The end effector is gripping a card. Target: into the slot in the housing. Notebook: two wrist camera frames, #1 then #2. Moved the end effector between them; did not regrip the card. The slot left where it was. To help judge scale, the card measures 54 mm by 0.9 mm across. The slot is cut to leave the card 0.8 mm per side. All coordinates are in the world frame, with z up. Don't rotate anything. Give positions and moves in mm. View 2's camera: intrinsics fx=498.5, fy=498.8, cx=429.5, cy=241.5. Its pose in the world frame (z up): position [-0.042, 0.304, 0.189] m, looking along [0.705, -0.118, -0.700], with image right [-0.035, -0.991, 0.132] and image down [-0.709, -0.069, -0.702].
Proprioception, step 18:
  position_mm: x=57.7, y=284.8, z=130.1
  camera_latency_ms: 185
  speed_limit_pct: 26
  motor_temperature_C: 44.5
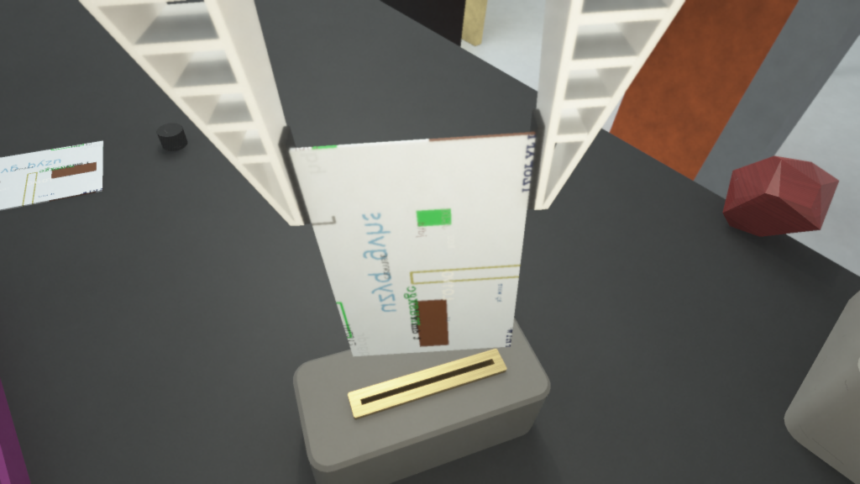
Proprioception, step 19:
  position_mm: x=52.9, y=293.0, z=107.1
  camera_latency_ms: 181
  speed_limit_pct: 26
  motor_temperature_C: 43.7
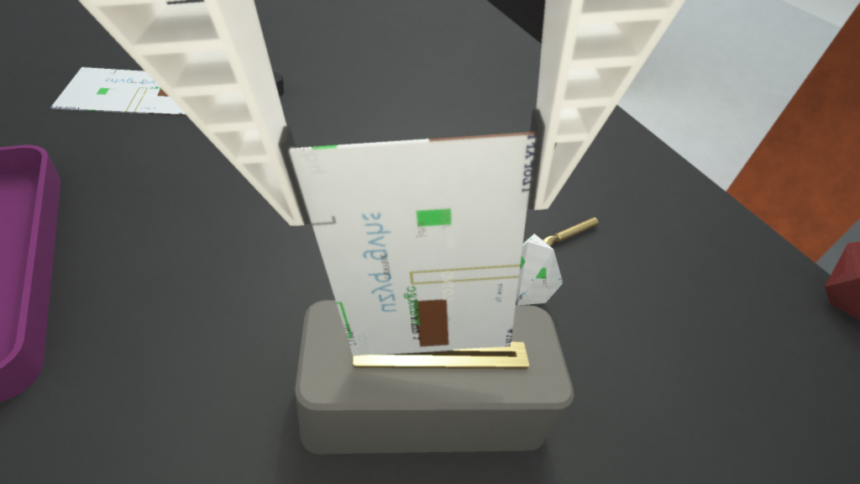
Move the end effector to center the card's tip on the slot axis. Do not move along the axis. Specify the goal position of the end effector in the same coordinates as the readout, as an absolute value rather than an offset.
x=57.2, y=287.8, z=107.1
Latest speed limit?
26%
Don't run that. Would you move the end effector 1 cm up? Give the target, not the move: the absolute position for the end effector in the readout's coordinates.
x=52.9, y=293.0, z=117.1
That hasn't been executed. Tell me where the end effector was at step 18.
x=57.7, y=284.8, z=130.1
